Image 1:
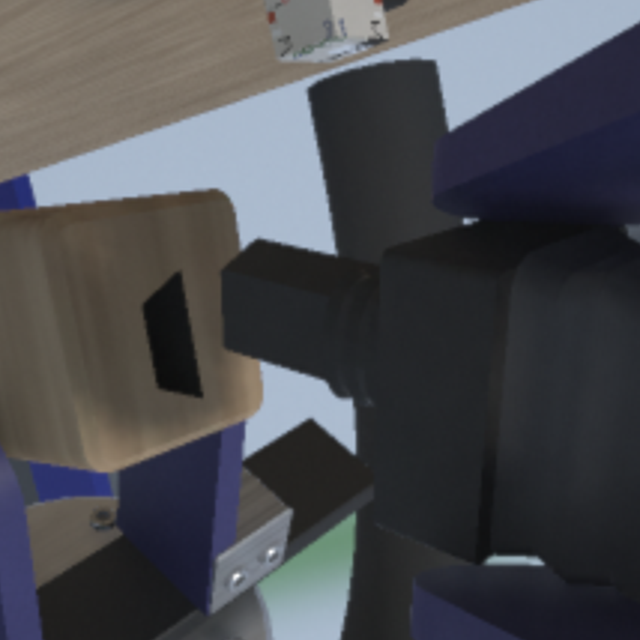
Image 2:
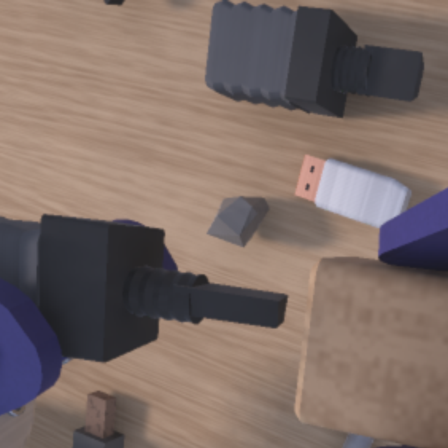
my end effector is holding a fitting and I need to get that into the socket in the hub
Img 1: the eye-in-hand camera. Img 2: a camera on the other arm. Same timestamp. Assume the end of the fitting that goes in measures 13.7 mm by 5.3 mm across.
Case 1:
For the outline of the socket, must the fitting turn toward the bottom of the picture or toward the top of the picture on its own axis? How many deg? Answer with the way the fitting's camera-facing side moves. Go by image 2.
1° down

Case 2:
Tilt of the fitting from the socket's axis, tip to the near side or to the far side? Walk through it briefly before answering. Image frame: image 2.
Tip at x=282, y=311
50 mm back along its center line: x=17, y=272
If it were straight, that would be at x=54, y=271
The difference has a component of 40.7 px to the near side
At about 3.97 px/mm, that's 40.7 / 3.97 = 10.3 mm
Its back end leans asin(10.3 / 50) = 12° that way, so its tip points to the far side
Answer: far side

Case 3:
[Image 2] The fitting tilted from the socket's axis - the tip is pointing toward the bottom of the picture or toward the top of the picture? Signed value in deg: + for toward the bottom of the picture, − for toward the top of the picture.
-2

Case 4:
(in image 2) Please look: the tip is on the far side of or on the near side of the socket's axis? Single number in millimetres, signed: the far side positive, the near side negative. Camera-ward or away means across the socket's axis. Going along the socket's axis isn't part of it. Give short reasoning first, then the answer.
Image 2: tip at x=282, y=311, socket at x=320, y=336
Image 1: tip at x=238, y=303, socket at x=171, y=340
Let g be the gap along the axis, d the offset away from image 2's camera, and s the offset downward in image 2
s ≈ -3.2 mm
In image 2 it looks 8.0 mm out along the axis: 0.97 g - 0.25 d = 8.0
In image 1 it looks -4.2 mm across the axis (down is positive): -0.91 d + 0.41 s = -4.2
Solving: g = 9.1 mm, d = 3.2 mm
Answer: 3.2
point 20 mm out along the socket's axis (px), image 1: x=302, y=344
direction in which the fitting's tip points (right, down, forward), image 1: [-0.80, -0.27, 0.53]
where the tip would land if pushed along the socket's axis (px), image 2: x=328, y=319
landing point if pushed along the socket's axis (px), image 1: x=183, y=304
